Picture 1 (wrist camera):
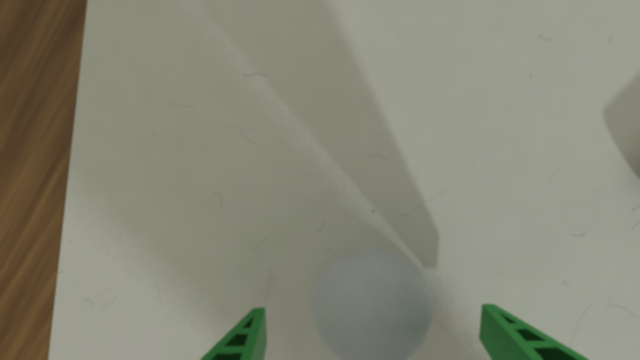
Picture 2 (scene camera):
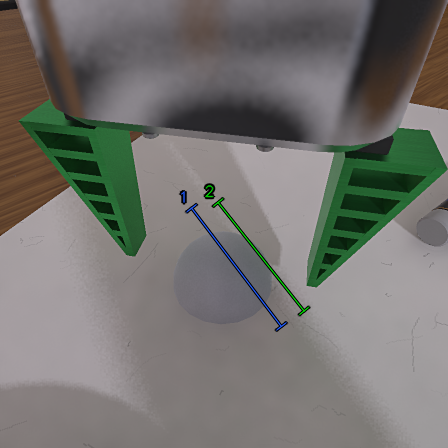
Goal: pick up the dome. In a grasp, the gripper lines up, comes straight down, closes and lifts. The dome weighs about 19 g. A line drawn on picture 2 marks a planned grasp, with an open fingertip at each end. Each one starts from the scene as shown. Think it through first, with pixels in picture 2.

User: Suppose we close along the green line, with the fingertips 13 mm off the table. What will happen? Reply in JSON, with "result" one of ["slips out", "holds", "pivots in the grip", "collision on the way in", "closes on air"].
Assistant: Open fingertips: [218, 202] and [304, 310]
Way in: clear.
The fingers overlap it by 9 mm from their tips.
They meet a corner or a slope.
That's too steep for friction to hold.
Answer: {"result": "slips out"}

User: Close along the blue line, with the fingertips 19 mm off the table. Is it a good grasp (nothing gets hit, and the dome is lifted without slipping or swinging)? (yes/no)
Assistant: Open fingertips: [191, 208] and [281, 326]
Way in: clear.
The fingers overlap it by 6 mm from their tips.
They meet a corner or a slope.
That's too steep for friction to hold.
Answer: no
